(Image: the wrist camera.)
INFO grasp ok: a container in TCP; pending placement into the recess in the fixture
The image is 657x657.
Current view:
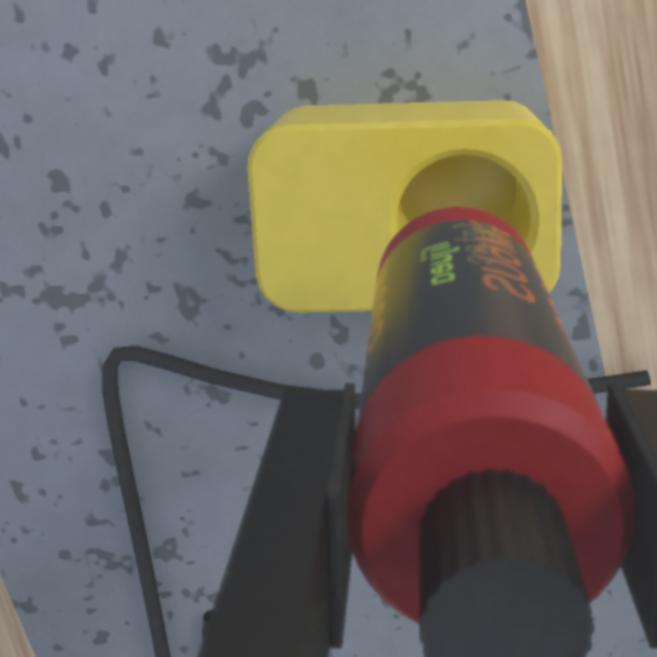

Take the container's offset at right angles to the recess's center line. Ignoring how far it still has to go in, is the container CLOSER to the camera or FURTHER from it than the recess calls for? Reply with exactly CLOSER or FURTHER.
FURTHER

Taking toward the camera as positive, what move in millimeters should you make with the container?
1 mm

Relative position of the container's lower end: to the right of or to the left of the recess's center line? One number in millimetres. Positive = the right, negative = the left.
-4

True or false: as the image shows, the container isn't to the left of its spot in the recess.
False
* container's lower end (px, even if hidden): (456,279)
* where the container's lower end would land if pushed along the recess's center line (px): (448,228)
